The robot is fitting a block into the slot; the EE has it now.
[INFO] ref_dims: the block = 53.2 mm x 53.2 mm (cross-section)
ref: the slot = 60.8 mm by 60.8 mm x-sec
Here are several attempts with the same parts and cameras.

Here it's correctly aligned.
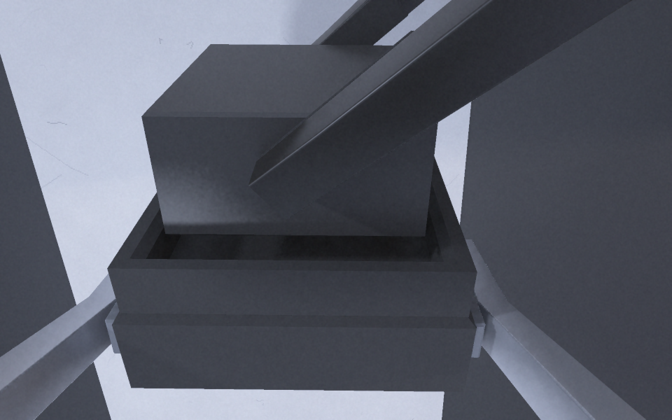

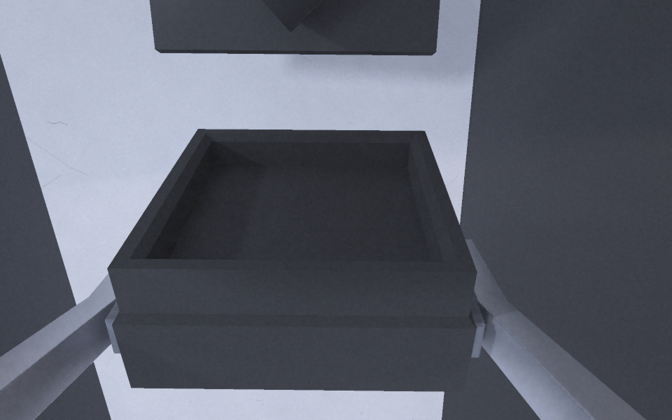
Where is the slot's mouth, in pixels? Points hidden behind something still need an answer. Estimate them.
(303, 183)

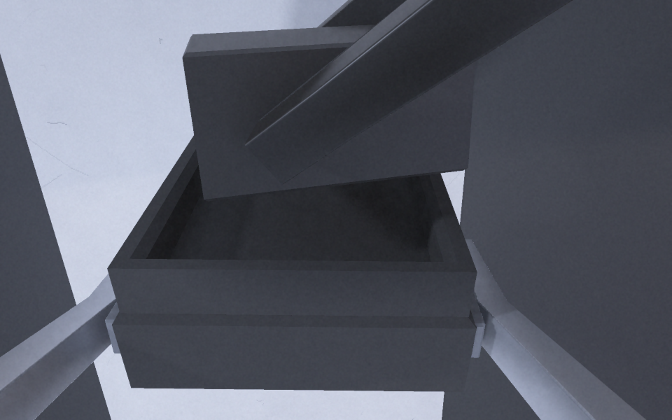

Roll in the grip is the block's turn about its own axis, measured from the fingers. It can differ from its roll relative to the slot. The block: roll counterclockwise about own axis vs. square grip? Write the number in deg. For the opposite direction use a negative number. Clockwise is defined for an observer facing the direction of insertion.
19

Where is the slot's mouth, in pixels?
(303, 183)

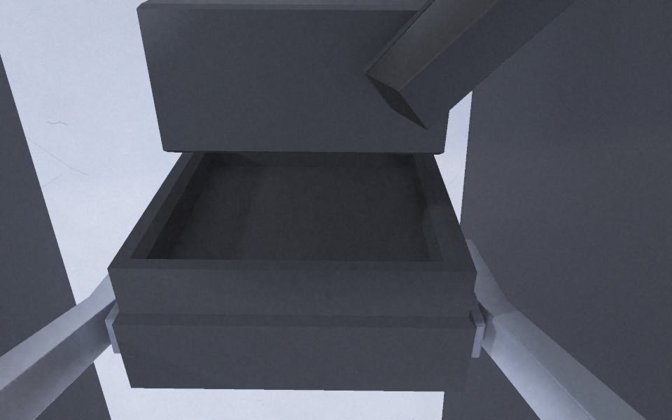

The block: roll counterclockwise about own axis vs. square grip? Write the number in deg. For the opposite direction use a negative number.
-27

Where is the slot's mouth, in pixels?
(303, 183)

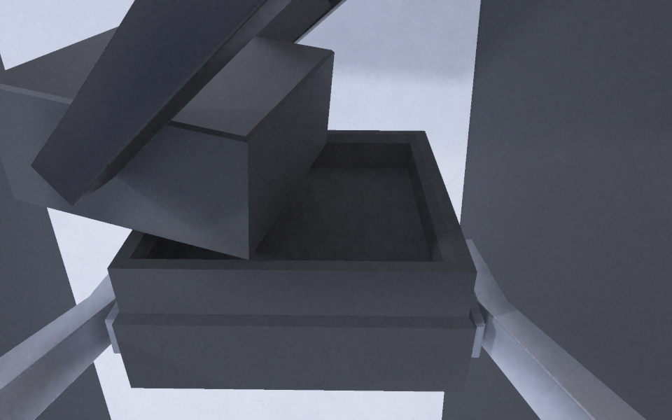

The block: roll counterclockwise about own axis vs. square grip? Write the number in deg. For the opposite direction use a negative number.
1

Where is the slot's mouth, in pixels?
(303, 183)
